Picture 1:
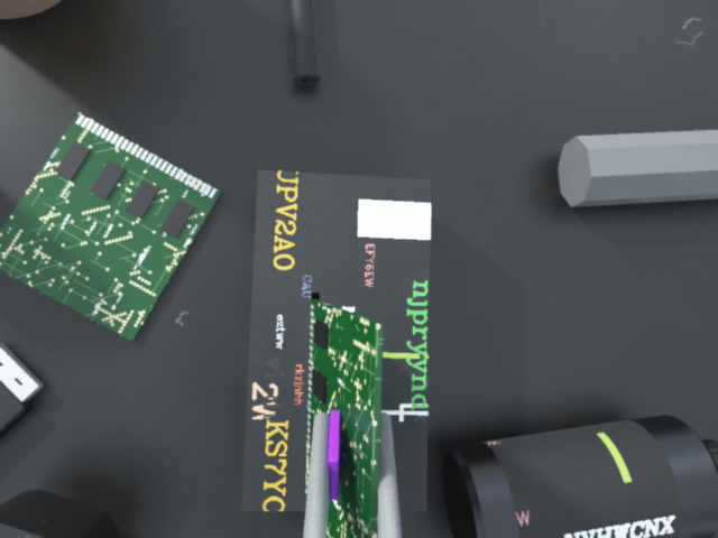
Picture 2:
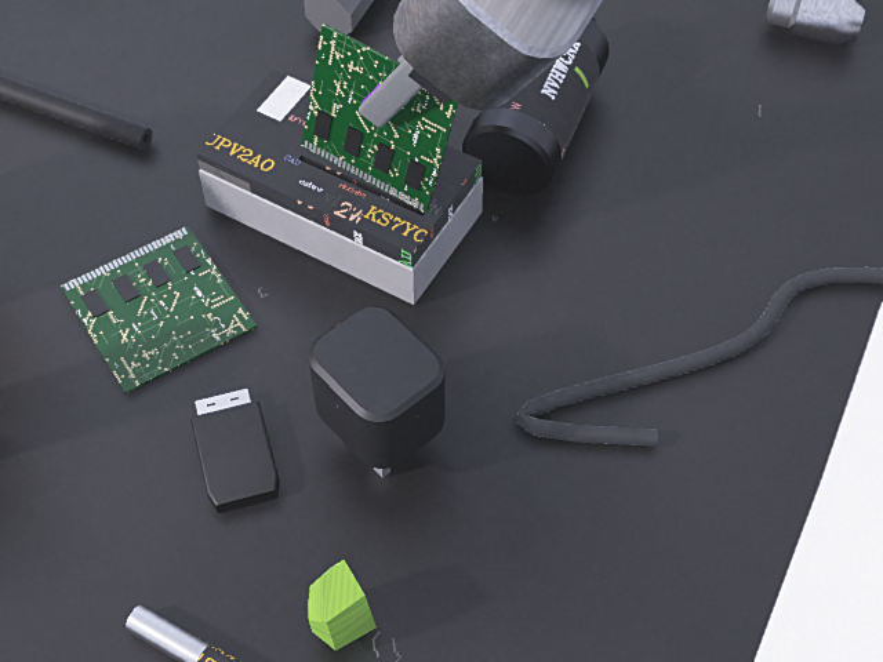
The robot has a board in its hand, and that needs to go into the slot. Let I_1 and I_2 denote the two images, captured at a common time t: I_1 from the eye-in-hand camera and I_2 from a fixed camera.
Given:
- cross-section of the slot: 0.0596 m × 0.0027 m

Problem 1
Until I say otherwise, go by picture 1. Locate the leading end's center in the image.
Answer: (310, 398)

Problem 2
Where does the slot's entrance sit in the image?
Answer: (312, 389)

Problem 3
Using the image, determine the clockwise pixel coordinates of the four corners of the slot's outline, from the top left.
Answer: (311, 292), (320, 292), (313, 491), (304, 490)

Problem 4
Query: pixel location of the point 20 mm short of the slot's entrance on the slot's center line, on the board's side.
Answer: (315, 395)

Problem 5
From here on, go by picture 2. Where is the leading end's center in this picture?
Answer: (363, 178)

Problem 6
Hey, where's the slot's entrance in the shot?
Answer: (361, 185)

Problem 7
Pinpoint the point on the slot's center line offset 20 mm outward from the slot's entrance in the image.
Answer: (358, 151)

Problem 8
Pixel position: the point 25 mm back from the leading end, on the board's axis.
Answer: (374, 132)

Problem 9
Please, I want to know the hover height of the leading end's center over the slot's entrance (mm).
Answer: 6.1 mm

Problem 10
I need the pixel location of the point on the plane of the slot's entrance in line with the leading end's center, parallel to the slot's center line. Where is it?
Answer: (364, 188)

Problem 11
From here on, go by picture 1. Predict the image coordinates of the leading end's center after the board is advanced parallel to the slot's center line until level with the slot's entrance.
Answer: (309, 396)

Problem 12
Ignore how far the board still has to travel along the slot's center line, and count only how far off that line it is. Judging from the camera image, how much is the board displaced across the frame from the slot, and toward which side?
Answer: 0.7 mm toward the left

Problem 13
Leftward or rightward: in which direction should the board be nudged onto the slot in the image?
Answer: Rightward

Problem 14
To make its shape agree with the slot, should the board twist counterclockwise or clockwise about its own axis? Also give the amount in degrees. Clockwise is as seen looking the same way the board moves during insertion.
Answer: clockwise, 1°

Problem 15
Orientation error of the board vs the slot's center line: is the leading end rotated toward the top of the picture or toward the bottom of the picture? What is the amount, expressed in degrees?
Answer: up, 8°

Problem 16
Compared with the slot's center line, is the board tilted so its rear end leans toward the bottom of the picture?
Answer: yes

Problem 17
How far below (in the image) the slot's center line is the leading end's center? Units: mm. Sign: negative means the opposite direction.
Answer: +2.0
